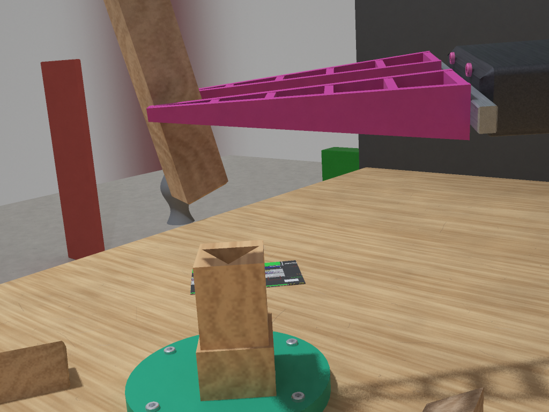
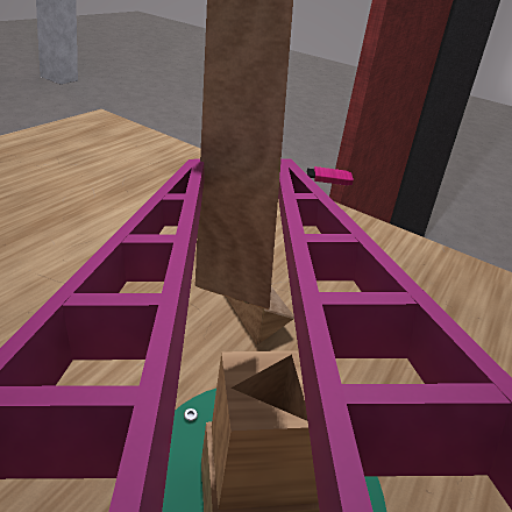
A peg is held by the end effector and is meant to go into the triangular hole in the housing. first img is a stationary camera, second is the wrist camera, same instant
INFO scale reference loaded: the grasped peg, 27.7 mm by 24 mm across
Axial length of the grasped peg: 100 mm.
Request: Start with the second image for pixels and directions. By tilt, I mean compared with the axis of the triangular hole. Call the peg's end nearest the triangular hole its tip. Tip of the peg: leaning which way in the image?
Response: Right
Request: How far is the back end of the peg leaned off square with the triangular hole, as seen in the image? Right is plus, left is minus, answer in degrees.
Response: -5.2°
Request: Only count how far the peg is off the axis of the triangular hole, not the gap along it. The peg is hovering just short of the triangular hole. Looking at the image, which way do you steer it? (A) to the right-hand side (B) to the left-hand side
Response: A
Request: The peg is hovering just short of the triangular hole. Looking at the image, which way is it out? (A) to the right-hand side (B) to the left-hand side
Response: B
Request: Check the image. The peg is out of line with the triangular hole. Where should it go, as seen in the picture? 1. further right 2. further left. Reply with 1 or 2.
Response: 1
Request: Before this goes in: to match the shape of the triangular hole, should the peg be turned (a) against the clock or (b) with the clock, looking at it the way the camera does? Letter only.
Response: a
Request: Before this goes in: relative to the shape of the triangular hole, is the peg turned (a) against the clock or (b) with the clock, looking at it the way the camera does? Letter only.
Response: b
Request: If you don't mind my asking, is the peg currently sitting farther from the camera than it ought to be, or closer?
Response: farther
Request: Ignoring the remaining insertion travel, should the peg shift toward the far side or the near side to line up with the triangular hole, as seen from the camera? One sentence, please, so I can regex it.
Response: It should shift toward the near side.
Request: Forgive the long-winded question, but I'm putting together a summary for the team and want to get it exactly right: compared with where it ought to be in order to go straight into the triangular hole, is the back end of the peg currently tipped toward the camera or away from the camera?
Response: Away
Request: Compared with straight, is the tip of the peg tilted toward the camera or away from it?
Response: The tip is tilted 12.1° toward the camera.
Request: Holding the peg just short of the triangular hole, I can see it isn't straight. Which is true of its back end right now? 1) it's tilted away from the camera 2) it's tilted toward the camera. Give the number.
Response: 1
